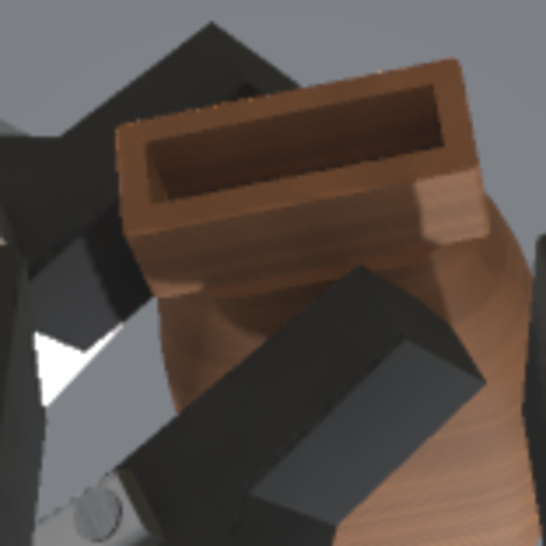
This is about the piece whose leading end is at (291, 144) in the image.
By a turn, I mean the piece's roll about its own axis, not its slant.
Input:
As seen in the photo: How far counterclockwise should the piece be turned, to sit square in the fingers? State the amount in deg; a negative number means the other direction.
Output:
+19
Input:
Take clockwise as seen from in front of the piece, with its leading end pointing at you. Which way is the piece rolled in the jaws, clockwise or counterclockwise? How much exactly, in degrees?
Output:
Clockwise, 19 degrees
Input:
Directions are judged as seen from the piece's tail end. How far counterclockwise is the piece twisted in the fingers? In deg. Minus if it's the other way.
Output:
+19
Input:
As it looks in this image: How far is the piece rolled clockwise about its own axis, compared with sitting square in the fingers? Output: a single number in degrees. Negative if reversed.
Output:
+19
